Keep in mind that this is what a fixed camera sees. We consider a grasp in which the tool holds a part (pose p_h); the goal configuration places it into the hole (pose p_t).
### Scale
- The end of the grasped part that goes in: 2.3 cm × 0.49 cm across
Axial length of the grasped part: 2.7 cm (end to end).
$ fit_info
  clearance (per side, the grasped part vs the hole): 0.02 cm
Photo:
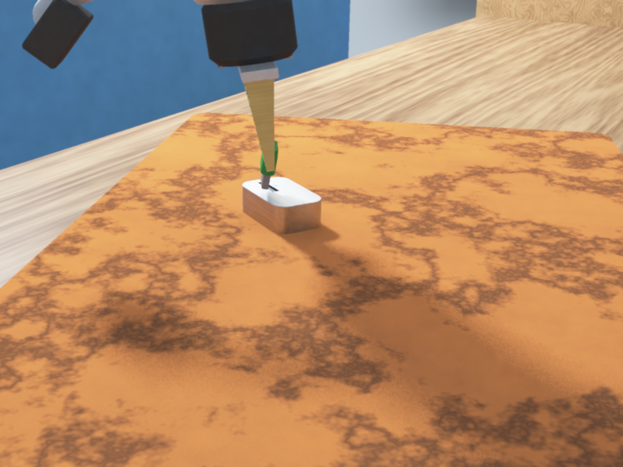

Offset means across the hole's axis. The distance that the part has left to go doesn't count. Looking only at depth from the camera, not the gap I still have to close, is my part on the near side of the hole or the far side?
It's on the near side.
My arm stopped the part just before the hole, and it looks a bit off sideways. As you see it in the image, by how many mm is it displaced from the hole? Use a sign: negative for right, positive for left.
+2.8 mm
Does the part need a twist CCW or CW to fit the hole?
It needs a 26.1° twist CCW.
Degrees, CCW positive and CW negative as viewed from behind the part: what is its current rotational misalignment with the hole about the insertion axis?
-26.1°
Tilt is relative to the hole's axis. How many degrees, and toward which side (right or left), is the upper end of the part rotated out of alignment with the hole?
9.7° to the right
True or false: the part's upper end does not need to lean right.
true
